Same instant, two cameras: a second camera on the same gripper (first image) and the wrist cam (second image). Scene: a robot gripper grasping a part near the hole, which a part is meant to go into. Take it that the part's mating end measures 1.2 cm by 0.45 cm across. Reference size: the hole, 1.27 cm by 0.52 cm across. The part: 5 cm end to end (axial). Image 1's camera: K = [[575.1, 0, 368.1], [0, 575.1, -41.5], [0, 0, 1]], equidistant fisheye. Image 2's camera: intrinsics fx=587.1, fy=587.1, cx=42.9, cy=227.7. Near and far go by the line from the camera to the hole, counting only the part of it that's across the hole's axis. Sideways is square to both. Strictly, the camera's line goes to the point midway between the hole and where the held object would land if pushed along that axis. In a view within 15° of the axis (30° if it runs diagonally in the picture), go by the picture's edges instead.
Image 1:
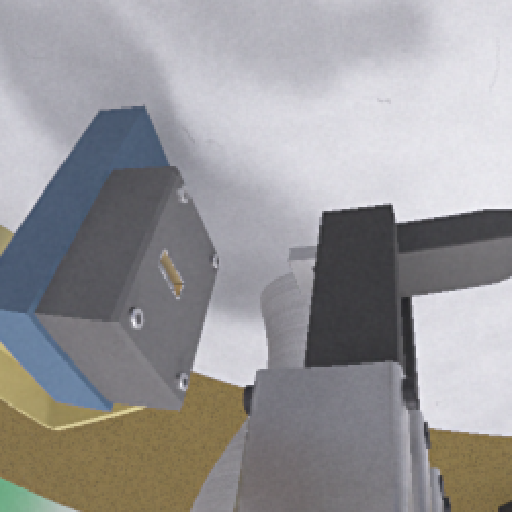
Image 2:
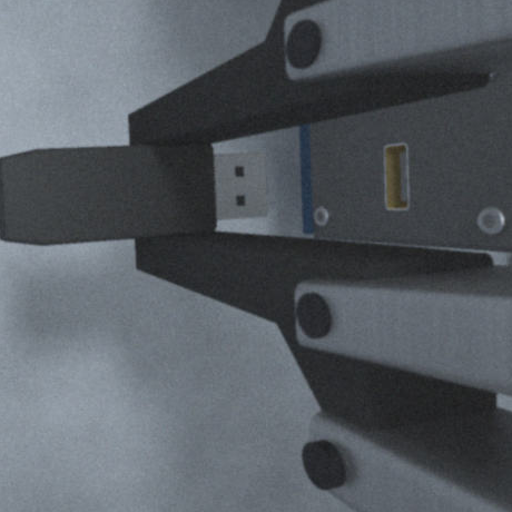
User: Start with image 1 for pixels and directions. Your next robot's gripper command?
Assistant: It's lined up and straight, so slide it straight in.
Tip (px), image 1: (295, 271)
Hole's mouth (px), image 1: (171, 274)
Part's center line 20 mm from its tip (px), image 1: (383, 263)
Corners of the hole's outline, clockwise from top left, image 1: (164, 249), (183, 283), (178, 298), (158, 264)
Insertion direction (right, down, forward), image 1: [-0.98, 0.17, 0.05]
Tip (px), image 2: (260, 185)
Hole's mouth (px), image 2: (396, 177)
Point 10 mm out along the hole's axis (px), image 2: (354, 179)
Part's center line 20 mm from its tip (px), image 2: (162, 190)
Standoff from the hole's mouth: 30.9 mm
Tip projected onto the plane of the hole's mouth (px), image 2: (397, 176)
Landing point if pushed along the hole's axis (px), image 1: (171, 275)

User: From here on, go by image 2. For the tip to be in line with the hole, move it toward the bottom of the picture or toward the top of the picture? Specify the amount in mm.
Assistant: 0.1 mm down
